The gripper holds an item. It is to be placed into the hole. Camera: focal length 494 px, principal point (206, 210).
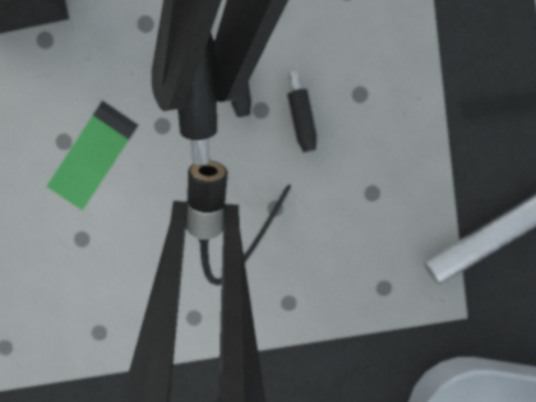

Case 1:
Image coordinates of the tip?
(200, 162)
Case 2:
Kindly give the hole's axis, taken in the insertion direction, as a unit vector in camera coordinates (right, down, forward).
[-0.05, 0.77, 0.64]
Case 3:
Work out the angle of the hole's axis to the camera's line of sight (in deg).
55°
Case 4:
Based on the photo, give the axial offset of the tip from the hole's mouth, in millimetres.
5.1 mm
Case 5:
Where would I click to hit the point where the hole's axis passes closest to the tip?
(208, 157)
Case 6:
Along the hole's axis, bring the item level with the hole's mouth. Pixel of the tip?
(200, 175)
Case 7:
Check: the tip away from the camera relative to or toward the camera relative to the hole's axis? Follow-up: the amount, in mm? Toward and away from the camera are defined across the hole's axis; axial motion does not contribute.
toward, 2.8 mm
